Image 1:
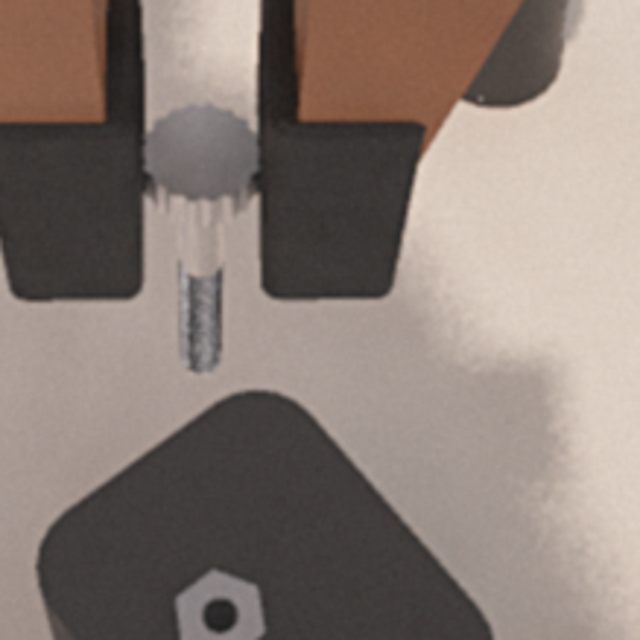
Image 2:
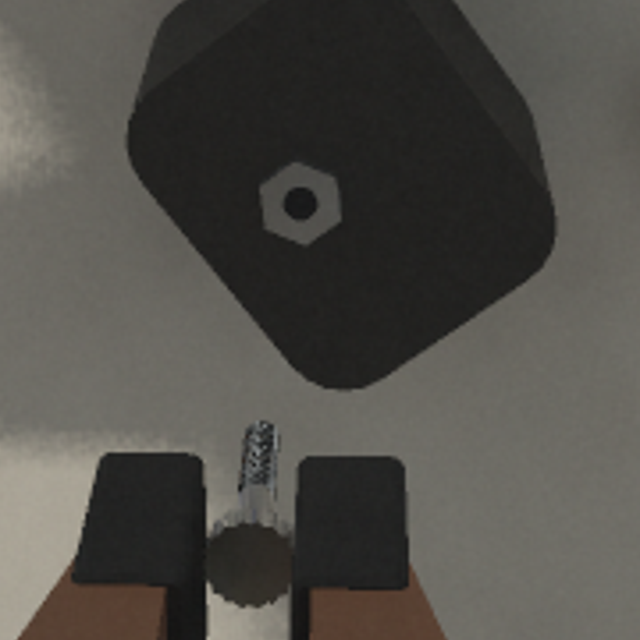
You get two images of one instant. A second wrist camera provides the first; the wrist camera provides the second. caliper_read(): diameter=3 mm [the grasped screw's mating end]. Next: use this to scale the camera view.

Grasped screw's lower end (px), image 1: (200,357)
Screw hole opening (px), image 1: (220,615)
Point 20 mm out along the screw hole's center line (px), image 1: (221,556)
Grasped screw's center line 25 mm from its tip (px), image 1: (201,168)
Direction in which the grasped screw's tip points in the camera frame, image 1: [-0.04, 0.51, 0.86]
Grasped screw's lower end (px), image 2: (262,435)
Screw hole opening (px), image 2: (300,203)
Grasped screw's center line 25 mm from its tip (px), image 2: (250,555)
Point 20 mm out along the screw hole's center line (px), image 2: (295,267)
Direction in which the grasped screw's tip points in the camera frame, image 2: [0.03, -0.44, 0.90]
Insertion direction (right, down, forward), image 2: [0.04, -0.50, 0.87]
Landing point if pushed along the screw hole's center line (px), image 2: (283,194)
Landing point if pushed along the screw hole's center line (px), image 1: (202,605)
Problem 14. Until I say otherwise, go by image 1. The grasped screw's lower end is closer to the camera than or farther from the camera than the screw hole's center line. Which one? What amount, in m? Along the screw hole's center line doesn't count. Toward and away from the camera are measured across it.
Farther, 0.001 m
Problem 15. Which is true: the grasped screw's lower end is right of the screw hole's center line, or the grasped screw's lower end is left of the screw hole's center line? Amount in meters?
Left, 0.002 m
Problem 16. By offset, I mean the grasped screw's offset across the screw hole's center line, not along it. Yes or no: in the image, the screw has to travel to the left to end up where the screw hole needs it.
No
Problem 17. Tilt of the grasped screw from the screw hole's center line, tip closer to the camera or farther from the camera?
Closer
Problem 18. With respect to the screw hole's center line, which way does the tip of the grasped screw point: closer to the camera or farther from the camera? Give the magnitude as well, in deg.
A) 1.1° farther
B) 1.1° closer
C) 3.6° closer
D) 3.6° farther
C
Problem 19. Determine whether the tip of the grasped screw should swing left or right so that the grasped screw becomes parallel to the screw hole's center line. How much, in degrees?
Right, 0.2°
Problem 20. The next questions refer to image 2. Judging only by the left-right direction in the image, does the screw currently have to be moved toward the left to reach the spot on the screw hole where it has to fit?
No
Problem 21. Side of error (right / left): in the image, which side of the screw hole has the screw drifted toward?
Left
